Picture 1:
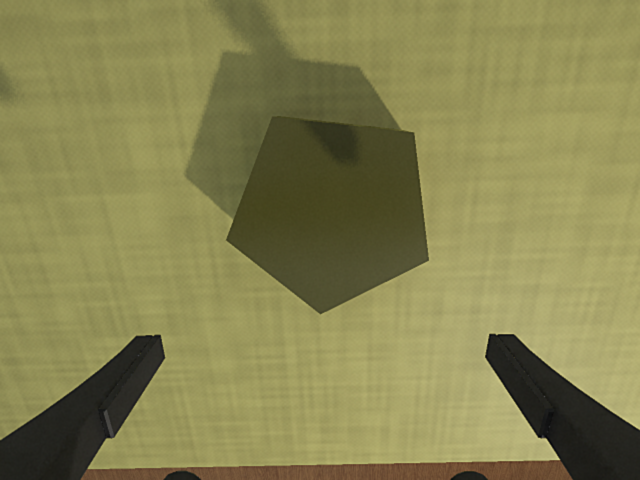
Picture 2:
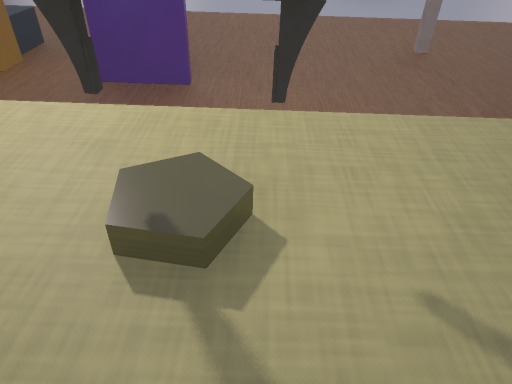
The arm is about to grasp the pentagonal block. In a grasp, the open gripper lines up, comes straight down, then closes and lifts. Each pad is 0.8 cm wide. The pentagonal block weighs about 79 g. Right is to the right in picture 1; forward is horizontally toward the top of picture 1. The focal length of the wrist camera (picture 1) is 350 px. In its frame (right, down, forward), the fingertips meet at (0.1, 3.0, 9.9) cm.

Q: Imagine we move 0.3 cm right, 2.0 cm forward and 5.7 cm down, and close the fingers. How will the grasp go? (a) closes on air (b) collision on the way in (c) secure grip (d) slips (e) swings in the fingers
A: c

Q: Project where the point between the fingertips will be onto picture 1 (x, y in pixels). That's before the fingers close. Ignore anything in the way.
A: (331, 218)

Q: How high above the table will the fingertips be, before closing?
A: 0.9 cm
